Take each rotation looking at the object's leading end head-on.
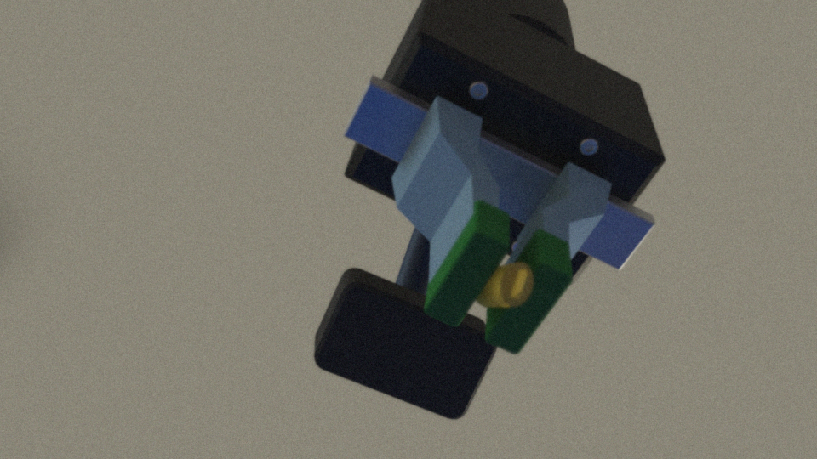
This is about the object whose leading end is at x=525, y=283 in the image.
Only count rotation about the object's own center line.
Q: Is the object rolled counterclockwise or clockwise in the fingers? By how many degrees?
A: counterclockwise, 5°
